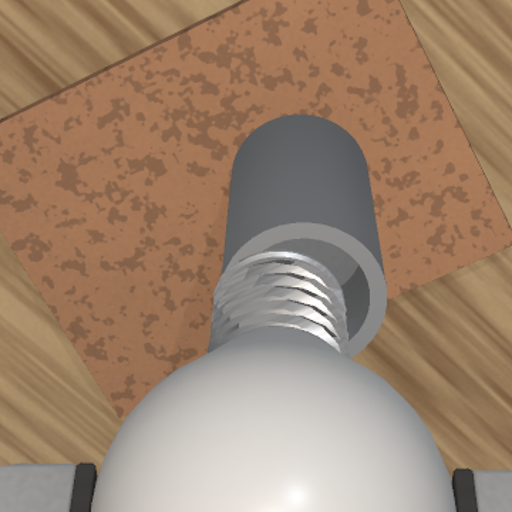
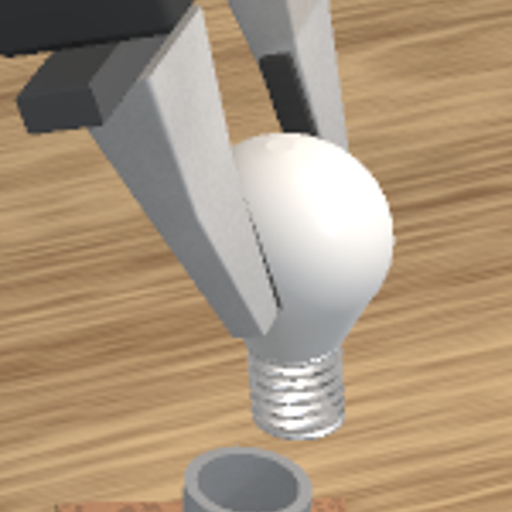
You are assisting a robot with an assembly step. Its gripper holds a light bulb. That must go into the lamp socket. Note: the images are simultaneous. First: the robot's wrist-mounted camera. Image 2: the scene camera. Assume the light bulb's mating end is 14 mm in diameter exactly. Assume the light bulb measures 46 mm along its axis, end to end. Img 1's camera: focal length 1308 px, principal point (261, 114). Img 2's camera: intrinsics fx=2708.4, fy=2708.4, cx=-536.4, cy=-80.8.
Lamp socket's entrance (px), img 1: (303, 298)
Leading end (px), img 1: (279, 302)
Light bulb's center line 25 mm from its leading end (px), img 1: (275, 470)
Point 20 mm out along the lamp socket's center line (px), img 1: (306, 394)
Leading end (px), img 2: (298, 417)
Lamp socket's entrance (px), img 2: (248, 483)
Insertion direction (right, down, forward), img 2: [0.07, 0.90, 0.42]
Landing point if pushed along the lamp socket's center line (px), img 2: (293, 484)
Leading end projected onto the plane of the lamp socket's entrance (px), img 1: (279, 249)
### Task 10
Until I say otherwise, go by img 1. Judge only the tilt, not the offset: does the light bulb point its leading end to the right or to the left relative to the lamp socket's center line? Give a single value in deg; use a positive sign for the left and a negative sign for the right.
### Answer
-1
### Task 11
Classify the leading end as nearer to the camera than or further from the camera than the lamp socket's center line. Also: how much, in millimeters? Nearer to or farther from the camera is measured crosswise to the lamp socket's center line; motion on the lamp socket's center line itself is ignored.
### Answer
Nearer, 6.3 mm
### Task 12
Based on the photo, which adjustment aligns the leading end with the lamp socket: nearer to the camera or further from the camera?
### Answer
Further
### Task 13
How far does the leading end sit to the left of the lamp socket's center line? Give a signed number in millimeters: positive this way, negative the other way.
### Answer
2.6
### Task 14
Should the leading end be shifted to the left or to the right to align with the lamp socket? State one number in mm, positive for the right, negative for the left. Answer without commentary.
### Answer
2.6
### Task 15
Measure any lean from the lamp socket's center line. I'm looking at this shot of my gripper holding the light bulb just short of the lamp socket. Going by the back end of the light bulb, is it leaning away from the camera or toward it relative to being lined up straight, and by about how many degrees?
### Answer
Away from the camera, 7°
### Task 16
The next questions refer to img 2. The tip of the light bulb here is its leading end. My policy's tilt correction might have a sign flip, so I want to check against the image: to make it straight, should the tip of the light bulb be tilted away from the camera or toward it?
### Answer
The tip should be tilted away from the camera.
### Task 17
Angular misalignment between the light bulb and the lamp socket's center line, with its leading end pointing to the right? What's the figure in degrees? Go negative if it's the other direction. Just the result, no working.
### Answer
6
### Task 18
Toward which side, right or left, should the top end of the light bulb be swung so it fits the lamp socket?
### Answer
right
